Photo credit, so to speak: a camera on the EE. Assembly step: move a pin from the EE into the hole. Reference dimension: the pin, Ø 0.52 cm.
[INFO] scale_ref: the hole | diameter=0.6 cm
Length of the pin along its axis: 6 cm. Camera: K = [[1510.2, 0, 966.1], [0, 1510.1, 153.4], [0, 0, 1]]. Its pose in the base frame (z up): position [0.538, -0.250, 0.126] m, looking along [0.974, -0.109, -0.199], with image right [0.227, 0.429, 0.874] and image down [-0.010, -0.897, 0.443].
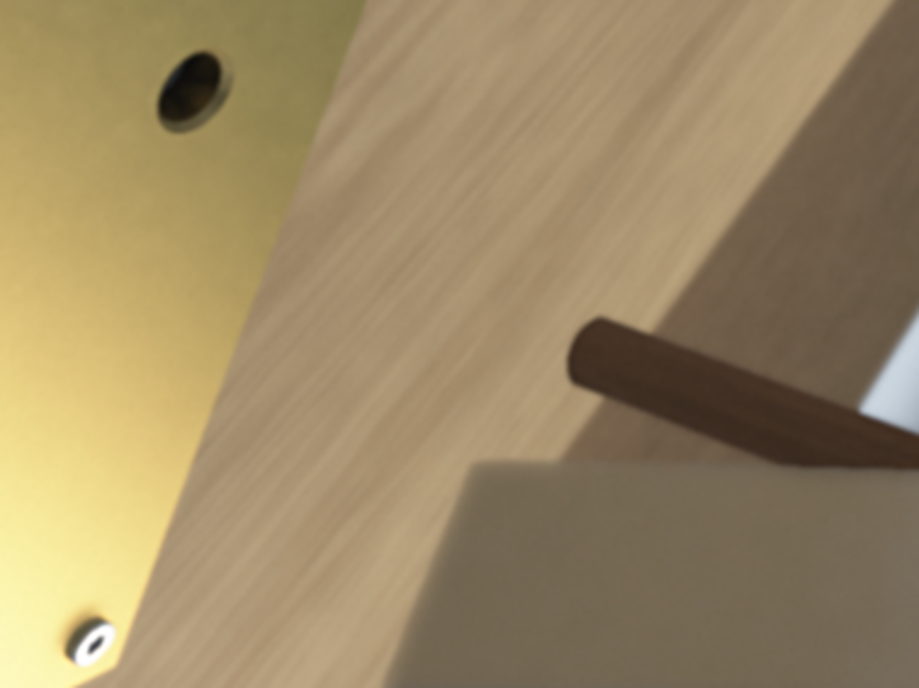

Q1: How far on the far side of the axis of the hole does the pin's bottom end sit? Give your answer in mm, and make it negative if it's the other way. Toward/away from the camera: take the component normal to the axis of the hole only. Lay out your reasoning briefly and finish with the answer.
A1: Leading end at [587, 350], hole at [196, 90]
Gap along the axis ≈ 36.8 mm
Pushed straight in, it lands at [187, 122]
Its miss has a component of 11.0 px away from the camera
Scale that way ≈ 8.53 px/mm
Offset = 11.0 / 8.53 = 1.3 mm
Answer: 1.3
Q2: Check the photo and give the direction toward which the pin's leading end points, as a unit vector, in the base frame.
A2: [0.16, -0.19, -0.97]
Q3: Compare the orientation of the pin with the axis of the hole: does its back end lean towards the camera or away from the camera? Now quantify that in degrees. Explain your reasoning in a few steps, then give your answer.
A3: If it were straight, the pin would be seen about 70° from end-on
It's seen about 57° from end-on
Its back end leans 70 - 57 = 13° towards the camera, so its leading end points away from the camera
Answer: 13° towards
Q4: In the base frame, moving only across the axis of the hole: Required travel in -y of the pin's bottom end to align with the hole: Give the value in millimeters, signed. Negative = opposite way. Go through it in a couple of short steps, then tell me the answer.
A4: Move down in the image ≈ -2.4 mm, along [-0.33, -0.94, 0.00]
Move away from the camera ≈ -1.3 mm, along [0.94, -0.33, 0.00]
y: -2.4 × -0.94 + -1.3 × -0.33 = 2.7 mm
Answer: -2.7
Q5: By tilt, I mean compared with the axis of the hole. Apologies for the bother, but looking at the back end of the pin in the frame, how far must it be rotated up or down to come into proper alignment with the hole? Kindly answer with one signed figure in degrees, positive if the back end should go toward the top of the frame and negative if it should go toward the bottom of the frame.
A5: -7°
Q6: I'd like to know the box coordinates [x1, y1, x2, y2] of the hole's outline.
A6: [163, 55, 228, 126]
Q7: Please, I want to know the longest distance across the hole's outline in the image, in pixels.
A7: 81
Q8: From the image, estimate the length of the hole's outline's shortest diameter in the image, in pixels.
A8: 51
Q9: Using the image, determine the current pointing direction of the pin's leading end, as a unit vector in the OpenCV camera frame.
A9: [-0.89, -0.26, 0.37]
